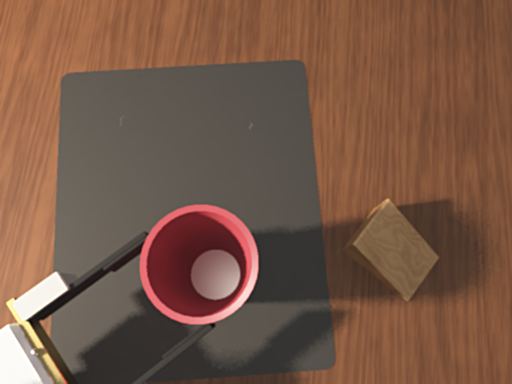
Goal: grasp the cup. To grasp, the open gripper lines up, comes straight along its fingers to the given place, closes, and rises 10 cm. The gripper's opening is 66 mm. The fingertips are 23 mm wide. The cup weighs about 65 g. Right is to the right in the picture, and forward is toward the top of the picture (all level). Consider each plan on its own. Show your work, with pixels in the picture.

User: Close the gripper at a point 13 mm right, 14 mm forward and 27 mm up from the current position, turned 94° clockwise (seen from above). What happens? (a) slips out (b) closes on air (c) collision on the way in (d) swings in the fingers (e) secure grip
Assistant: Open fingertips: (149, 283) and (240, 224)
Their height above the table: 86 mm
Way in: clear.
The fingers overlap it by 21 mm from their tips.
Width at the pads: 57 mm
Once gripped, the pads press on it about 20° from head-on.
Weight: about 65 g
Center of mass: (209, 269)
The pads can hold that.
Answer: e

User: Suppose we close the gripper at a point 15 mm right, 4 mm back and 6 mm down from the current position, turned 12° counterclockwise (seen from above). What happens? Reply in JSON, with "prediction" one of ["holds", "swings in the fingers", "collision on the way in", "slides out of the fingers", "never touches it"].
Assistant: Open fingertips: (169, 253) and (241, 318)
Their height above the table: 53 mm
Way in: clear.
The fingers overlap it by 19 mm from their tips.
Width at the pads: 51 mm
Once gripped, the pads press on it about 20° from head-on.
Weight: about 65 g
Center of mass: (209, 269)
The pads can hold that.
Answer: {"prediction": "holds"}

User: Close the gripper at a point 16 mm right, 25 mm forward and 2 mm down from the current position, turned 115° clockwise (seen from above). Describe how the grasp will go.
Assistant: Open fingertips: (159, 251) and (253, 232)
Their height above the table: 58 mm
Way in: clear.
The fingers overlap it by 10 mm from their tips.
They meet a corner or a slope.
That's too steep for friction to hold.
Answer: It slips out as the fingers close.

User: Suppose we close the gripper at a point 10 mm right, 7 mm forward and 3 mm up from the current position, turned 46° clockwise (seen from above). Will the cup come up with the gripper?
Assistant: Open fingertips: (186, 317) and (204, 219)
Their height above the table: 62 mm
Way in: clear.
The fingers overlap it by 20 mm from their tips.
Width at the pads: 54 mm
Once gripped, the pads press on it about 20° from head-on.
Weight: about 65 g
Center of mass: (209, 269)
The pads can hold that.
Answer: Yes

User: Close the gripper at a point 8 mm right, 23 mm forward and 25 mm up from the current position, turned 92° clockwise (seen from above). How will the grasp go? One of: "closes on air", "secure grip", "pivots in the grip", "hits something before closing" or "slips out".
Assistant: Open fingertips: (144, 269) and (232, 209)
Their height above the table: 85 mm
Way in: clear.
The fingers overlap it by 11 mm from their tips.
They meet a corner or a slope.
That's too steep for friction to hold.
Answer: slips out
